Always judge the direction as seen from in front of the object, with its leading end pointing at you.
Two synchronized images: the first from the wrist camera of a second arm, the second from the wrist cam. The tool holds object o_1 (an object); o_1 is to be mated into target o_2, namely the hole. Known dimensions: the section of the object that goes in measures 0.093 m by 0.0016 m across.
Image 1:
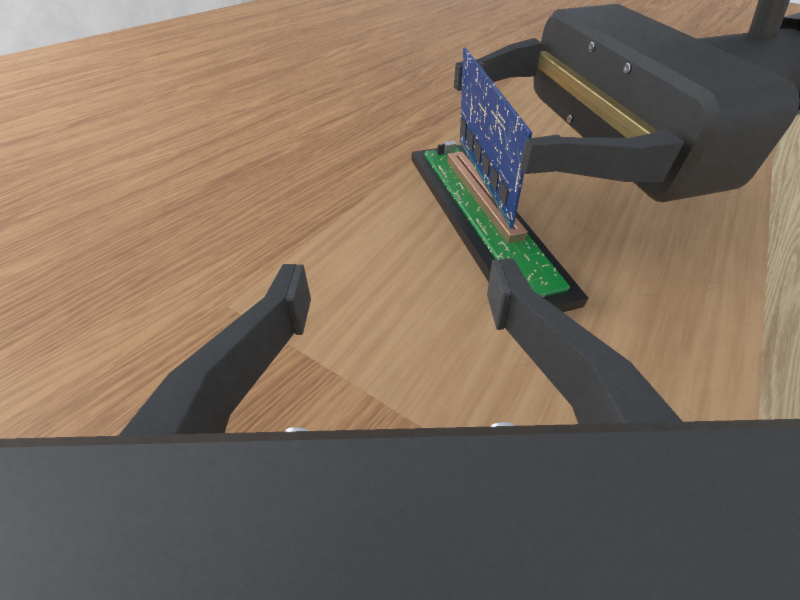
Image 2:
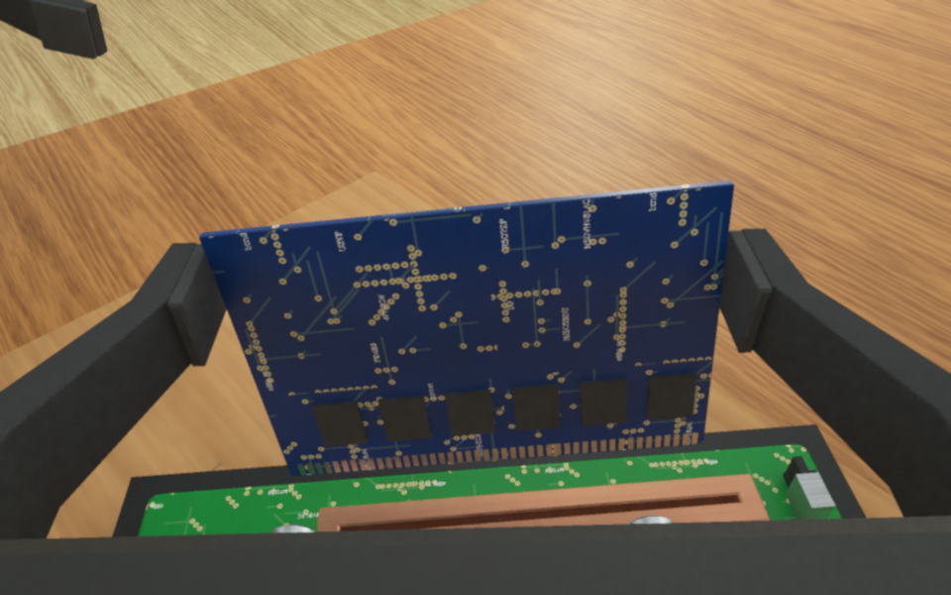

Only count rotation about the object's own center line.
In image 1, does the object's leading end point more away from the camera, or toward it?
away

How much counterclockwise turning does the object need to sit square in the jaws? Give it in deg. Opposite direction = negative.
0

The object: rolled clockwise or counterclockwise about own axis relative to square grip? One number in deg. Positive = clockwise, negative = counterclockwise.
0
